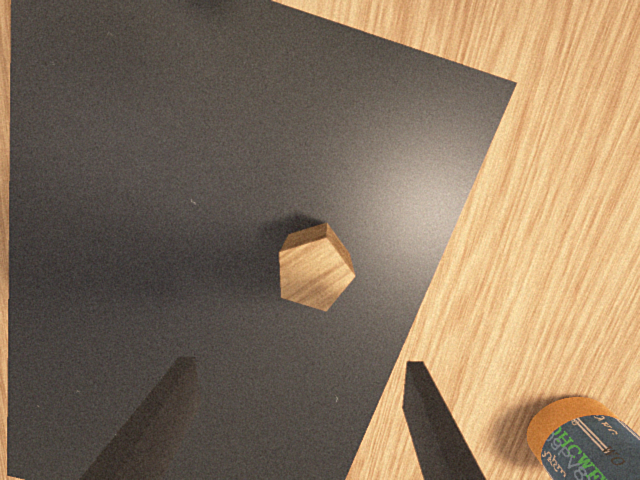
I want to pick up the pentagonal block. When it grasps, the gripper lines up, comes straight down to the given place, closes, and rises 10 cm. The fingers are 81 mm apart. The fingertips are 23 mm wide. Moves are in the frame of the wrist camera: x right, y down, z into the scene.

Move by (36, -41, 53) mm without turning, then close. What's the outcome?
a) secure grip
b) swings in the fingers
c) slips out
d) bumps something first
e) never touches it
d

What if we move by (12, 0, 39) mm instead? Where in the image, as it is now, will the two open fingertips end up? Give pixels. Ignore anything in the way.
(252, 345) and (406, 348)

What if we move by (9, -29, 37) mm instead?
(244, 291) and (400, 293)

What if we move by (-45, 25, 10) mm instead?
(101, 427) and (289, 432)

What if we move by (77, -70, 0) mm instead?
(392, 205) and (601, 207)

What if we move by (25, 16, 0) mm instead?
(261, 422) and (468, 427)

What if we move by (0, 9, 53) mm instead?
(236, 351) and (377, 354)

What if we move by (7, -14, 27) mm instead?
(235, 327) and (402, 329)
